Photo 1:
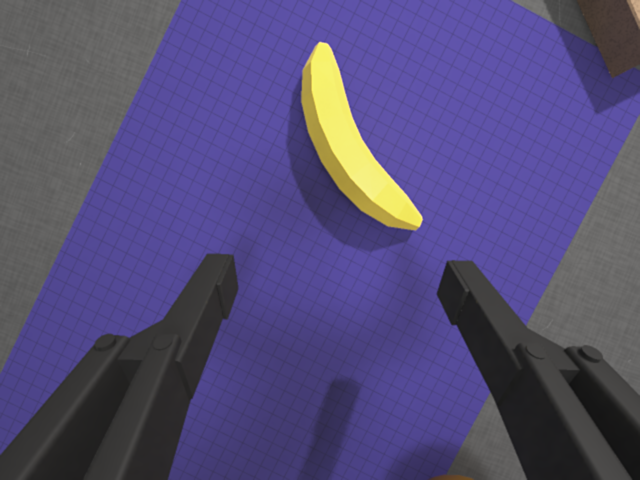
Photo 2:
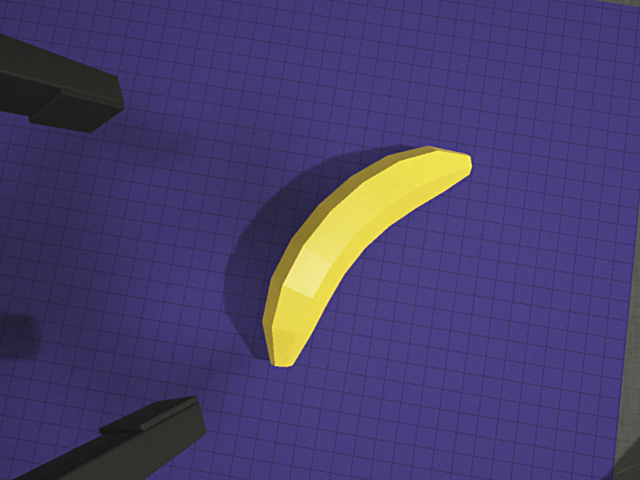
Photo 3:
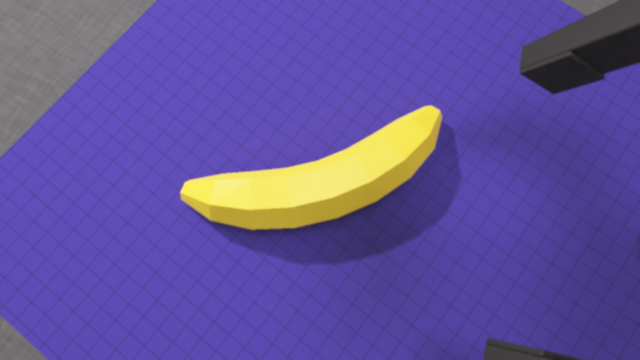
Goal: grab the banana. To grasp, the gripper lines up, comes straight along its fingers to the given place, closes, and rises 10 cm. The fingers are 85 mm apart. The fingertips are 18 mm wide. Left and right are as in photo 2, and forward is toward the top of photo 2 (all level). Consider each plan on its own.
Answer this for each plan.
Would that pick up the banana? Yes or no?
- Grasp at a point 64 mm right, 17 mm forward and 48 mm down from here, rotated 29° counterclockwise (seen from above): Yes
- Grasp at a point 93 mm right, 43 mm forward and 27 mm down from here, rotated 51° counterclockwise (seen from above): No
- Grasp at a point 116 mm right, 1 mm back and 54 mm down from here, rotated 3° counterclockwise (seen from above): No
